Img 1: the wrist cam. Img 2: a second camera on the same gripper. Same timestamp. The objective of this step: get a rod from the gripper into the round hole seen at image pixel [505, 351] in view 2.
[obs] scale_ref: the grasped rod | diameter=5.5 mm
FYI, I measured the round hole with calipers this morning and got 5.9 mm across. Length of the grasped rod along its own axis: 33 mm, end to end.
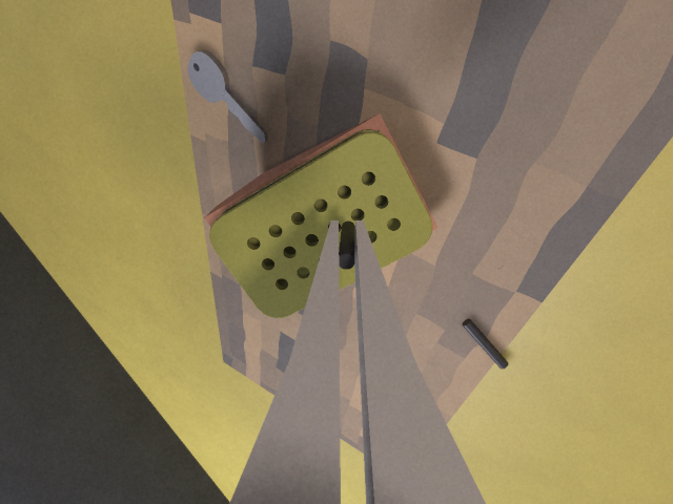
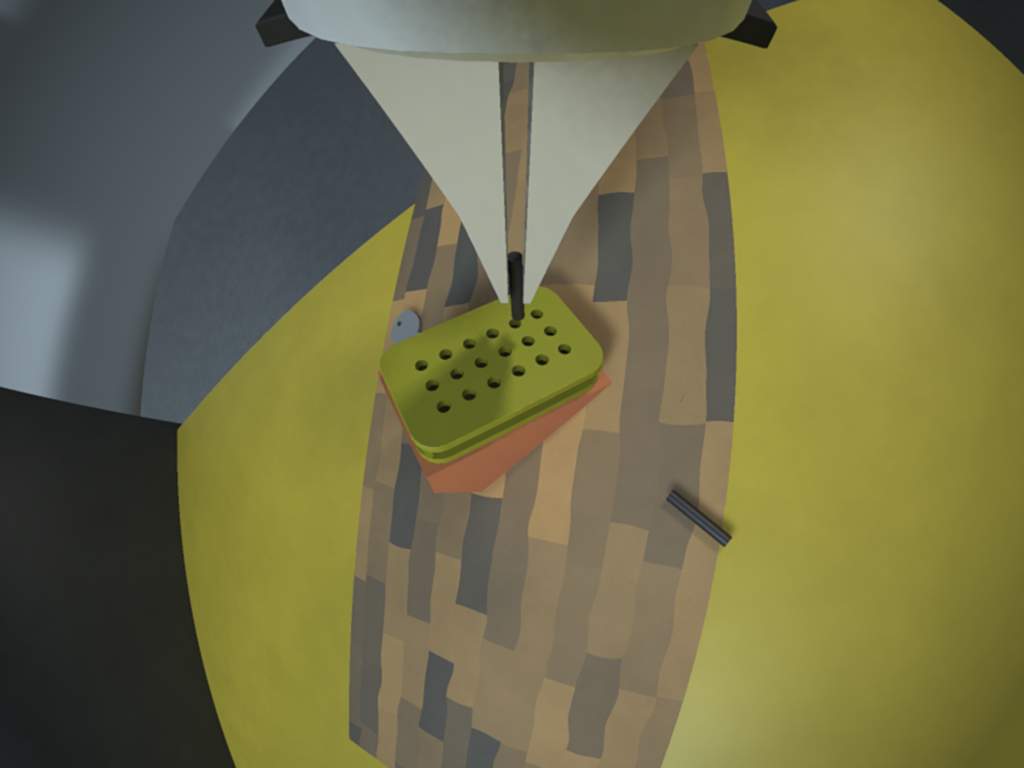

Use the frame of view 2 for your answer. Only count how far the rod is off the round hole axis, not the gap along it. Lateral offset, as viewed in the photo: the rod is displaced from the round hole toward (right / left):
Right
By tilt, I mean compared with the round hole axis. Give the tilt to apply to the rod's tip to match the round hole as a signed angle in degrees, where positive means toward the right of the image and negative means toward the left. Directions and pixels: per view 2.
-3°
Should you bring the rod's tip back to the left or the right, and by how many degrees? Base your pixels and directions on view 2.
The left, 3°
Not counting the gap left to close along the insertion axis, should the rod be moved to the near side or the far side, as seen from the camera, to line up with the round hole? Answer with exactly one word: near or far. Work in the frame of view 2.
near
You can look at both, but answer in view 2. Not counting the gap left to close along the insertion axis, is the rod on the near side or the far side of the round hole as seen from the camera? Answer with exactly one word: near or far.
far
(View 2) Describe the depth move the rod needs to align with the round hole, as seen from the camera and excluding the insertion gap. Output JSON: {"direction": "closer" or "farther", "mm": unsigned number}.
{"direction": "closer", "mm": 5.7}
